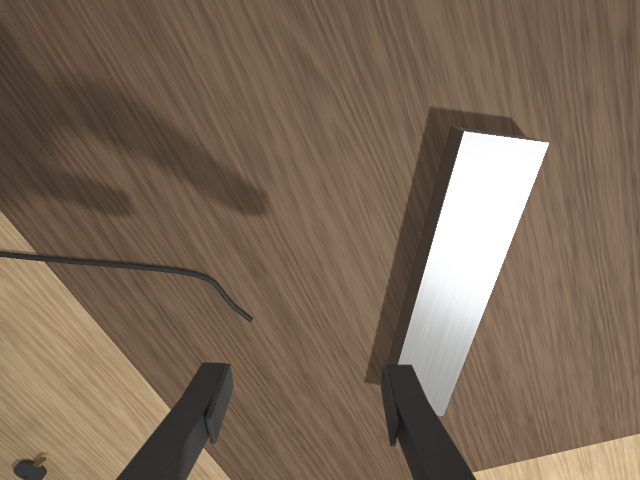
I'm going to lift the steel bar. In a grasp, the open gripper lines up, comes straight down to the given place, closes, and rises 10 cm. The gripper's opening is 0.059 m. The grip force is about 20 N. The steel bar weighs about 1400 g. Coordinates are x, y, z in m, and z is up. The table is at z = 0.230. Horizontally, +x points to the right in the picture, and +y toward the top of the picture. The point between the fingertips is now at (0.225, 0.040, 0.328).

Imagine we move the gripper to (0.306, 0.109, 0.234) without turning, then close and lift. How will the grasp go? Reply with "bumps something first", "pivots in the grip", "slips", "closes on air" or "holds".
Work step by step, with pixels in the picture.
Open fingertips: (406, 155) and (514, 154)
Their height above the table: 0.004 m
Way in: a finger hits the steel bar at (536, 149).
Answer: bumps something first
